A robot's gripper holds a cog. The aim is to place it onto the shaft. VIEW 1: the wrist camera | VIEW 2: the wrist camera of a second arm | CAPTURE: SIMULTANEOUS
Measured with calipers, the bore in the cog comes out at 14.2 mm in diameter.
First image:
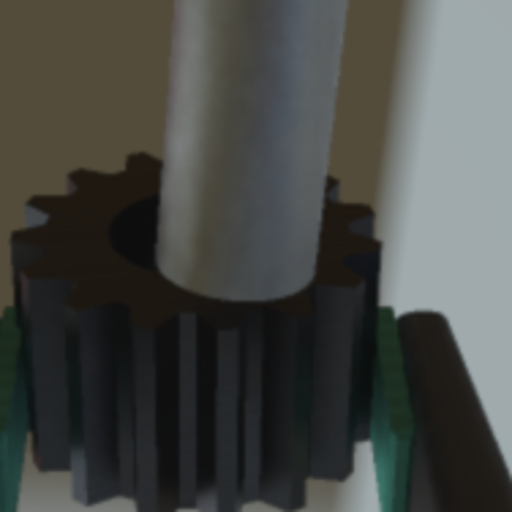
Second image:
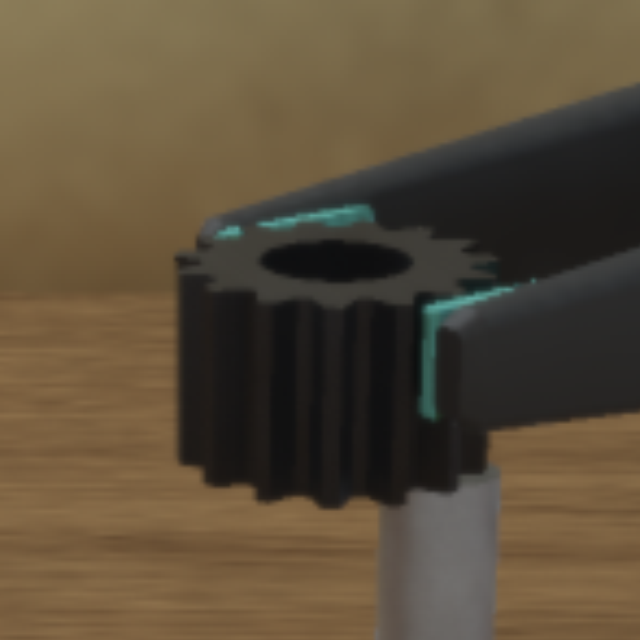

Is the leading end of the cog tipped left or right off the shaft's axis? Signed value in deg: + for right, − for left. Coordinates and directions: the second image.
0
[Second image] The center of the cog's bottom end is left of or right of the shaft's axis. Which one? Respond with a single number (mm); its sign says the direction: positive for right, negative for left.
-10
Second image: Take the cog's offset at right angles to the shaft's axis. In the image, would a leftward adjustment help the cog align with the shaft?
No
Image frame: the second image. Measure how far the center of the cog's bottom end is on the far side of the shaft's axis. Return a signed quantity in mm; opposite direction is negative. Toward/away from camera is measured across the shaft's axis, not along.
-5
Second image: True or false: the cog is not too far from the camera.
True
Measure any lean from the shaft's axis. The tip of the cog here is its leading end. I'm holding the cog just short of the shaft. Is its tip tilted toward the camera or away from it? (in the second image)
Away from the camera.
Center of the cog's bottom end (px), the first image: [196, 231]
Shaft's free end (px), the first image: [235, 263]
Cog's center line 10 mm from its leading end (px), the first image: [196, 336]
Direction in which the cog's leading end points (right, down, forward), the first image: [0.00, -0.84, -0.54]
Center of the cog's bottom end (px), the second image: [331, 449]
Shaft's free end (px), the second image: [440, 469]
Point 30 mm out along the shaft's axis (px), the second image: [450, 161]
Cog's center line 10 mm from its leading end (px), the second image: [333, 349]
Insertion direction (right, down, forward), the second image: [0.01, 0.97, 0.24]
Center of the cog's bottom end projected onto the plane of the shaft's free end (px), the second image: [330, 481]
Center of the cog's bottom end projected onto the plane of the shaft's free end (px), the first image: [199, 195]
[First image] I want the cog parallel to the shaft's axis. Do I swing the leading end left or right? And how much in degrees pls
4 degrees right
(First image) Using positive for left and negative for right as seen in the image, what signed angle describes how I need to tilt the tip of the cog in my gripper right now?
-4°
